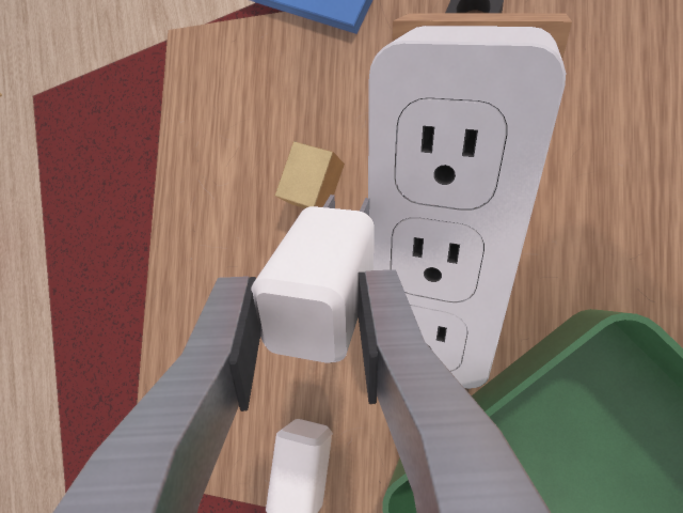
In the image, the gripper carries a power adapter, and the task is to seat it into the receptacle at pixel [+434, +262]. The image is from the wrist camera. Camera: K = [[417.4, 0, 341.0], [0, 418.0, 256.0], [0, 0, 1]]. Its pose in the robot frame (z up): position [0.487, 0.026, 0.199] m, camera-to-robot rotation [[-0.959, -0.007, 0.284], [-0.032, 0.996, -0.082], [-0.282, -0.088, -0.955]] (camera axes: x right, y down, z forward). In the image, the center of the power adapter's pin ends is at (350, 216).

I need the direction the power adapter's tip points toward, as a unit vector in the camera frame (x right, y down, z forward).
[0.25, -0.56, 0.79]
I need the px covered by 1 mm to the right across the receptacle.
2.8
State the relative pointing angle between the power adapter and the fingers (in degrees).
17.3
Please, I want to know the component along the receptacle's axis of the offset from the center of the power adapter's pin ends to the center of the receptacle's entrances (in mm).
1.9
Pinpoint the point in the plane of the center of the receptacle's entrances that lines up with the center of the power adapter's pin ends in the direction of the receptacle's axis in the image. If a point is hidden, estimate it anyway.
(352, 213)
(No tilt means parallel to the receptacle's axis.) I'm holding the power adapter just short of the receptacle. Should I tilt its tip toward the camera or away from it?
Toward the camera.
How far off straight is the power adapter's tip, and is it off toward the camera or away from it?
1.6°, away from the camera
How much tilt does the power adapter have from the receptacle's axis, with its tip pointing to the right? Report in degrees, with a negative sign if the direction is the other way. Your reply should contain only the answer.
-5.1
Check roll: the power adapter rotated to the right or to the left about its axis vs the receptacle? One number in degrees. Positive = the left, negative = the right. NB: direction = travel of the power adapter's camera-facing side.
0.0
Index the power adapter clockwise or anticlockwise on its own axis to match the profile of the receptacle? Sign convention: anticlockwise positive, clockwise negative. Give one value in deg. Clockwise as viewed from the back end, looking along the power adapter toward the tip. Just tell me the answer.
0.0
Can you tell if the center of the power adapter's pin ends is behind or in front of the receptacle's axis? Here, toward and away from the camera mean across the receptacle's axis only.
In front
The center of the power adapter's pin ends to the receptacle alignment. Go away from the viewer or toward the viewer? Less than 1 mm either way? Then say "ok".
Away
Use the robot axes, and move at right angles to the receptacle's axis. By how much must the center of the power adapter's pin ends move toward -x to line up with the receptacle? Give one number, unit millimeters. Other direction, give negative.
+29.2
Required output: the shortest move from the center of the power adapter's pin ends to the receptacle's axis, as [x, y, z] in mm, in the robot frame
[-29.2, 16.8, -9.5]
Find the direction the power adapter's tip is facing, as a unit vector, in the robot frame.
[-0.01, -0.63, -0.77]
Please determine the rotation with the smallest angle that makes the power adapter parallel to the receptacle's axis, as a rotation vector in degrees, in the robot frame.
[1, 4, -3]
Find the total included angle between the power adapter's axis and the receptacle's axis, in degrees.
5.3
